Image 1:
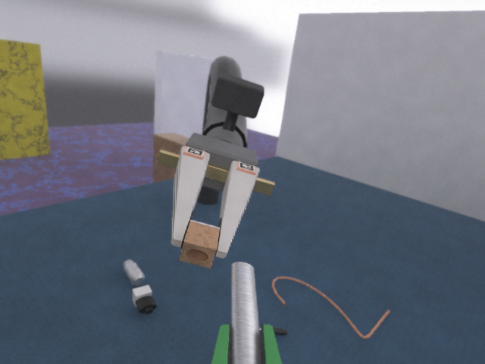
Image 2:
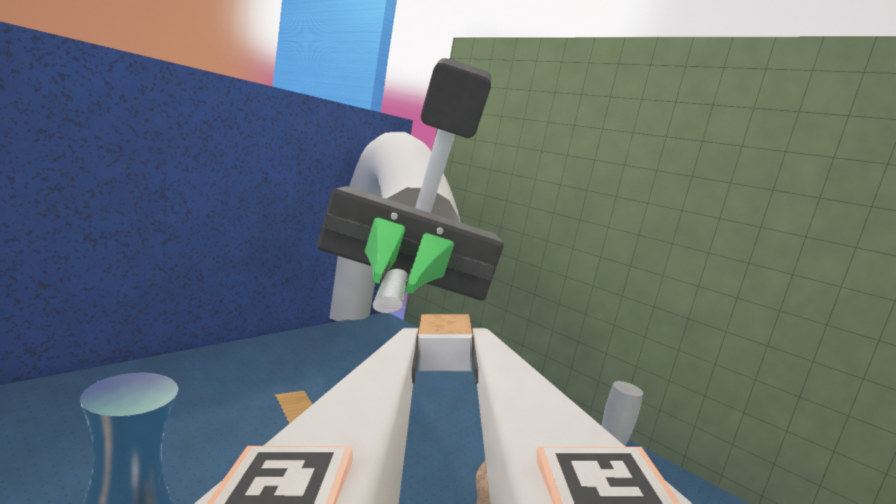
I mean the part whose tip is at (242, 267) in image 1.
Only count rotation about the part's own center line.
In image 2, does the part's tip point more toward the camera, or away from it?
toward

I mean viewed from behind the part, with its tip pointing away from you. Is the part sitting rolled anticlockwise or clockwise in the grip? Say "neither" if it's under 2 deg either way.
clockwise

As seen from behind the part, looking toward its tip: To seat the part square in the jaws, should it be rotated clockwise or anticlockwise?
anticlockwise
